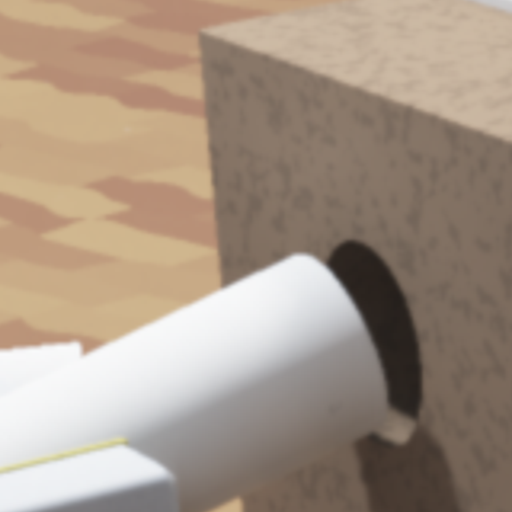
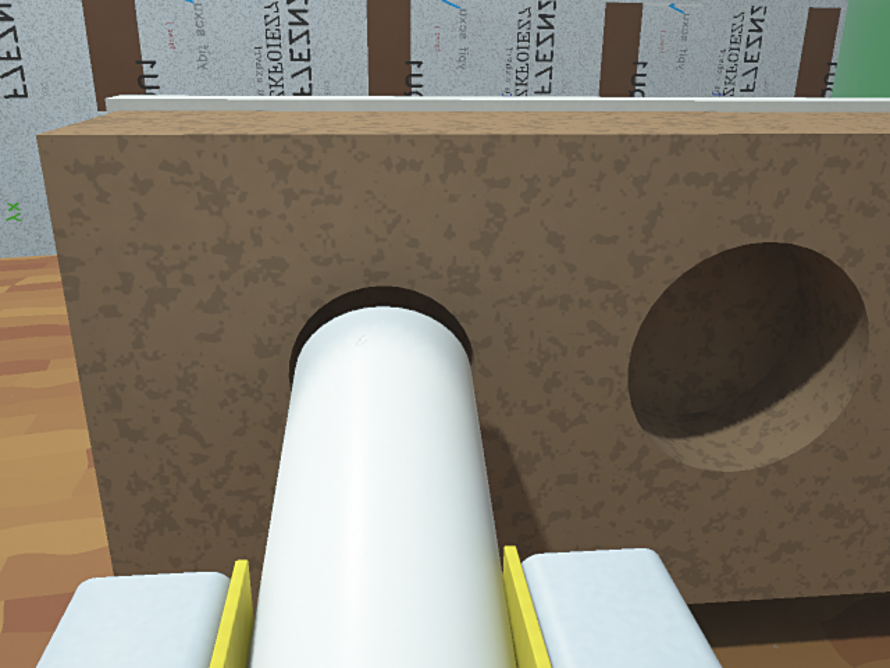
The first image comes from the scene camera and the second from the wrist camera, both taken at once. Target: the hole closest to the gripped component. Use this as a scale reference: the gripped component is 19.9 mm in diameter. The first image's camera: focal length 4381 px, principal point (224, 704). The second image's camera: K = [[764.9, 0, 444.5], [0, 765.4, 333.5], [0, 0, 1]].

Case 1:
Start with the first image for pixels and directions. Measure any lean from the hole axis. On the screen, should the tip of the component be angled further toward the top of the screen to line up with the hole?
No
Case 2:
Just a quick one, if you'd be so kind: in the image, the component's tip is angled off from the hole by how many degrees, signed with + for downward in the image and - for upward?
-12°
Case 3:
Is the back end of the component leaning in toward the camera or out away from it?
away
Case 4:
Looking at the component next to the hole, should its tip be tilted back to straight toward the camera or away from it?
Its tip should be tilted back away from the camera.
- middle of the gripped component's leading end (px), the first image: (336, 343)
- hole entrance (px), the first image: (370, 344)
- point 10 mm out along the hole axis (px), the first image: (285, 364)
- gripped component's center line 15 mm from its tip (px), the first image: (213, 403)
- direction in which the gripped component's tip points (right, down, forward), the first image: [0.86, -0.44, 0.28]
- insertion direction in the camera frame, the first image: [0.89, -0.24, 0.39]
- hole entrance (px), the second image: (383, 374)
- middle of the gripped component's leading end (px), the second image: (383, 381)
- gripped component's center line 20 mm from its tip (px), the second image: (383, 514)
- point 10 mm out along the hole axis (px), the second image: (385, 413)
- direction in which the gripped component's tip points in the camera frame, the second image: [-0.06, -0.56, 0.83]
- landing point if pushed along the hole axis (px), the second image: (383, 367)
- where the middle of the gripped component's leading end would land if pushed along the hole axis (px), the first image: (369, 335)
